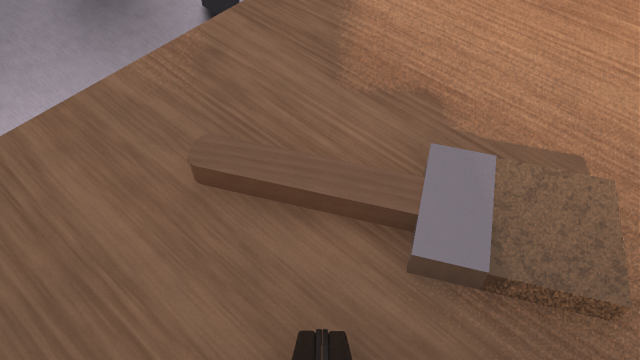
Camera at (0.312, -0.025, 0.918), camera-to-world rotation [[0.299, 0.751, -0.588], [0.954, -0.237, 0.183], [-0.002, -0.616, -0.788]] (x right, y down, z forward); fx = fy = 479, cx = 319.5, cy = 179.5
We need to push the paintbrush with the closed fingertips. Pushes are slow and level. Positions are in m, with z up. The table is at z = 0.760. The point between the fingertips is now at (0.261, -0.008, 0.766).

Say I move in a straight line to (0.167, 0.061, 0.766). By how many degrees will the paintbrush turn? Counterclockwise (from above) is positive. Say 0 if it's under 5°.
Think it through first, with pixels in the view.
The push goes from (322, 341) to (403, 102).
In the view, it goes mostly up.
The center of mass is at (435, 207).
The push's line passes left of the center of mass.
Pushing up, left of the center of mass, turns it clockwise.
Answer: -49
